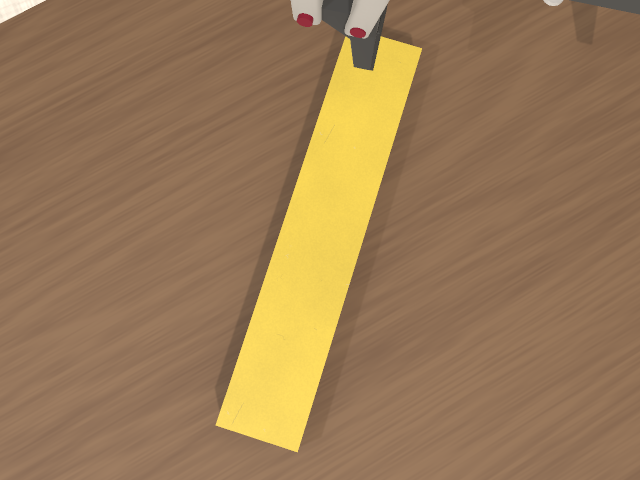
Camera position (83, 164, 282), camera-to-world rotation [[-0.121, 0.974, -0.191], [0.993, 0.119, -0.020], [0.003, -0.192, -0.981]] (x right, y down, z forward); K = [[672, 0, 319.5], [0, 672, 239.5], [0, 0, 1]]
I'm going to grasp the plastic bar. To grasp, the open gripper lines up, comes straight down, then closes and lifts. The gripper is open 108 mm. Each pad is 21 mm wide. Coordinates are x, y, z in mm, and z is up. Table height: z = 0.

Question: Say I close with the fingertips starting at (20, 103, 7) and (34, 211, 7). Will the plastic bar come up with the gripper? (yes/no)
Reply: yes
